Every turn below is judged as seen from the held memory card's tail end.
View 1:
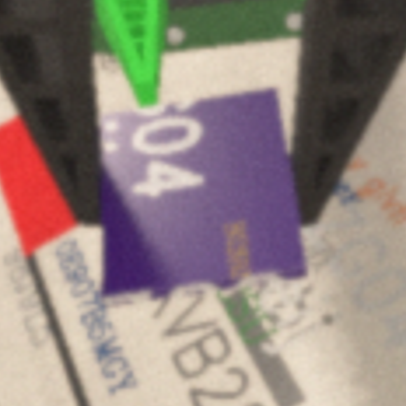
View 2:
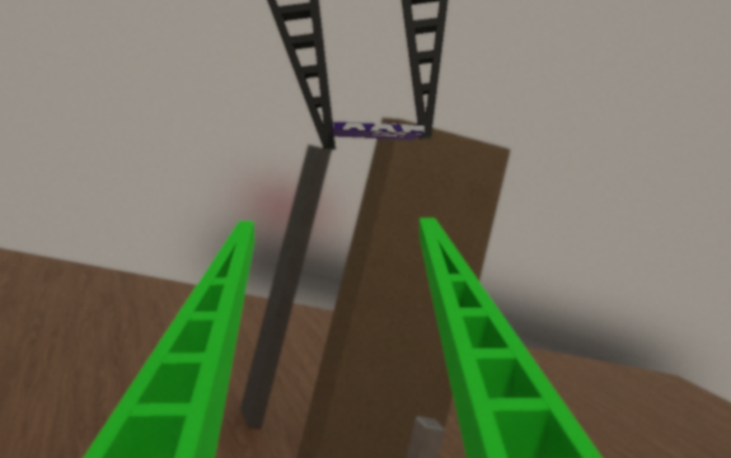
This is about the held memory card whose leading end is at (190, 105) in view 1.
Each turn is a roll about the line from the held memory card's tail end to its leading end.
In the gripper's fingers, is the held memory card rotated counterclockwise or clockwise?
counterclockwise
